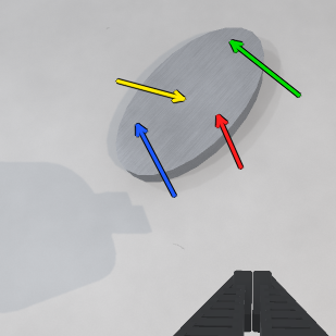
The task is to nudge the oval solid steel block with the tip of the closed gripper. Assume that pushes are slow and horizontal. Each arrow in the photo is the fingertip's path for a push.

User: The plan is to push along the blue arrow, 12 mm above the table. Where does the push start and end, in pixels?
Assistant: From (174, 195) to (137, 125)

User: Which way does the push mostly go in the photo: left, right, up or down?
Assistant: up

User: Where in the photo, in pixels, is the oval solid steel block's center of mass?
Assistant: (194, 103)

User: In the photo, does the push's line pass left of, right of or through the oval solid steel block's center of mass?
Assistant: Left of it

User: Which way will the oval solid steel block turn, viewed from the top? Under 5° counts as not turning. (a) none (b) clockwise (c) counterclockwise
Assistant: b
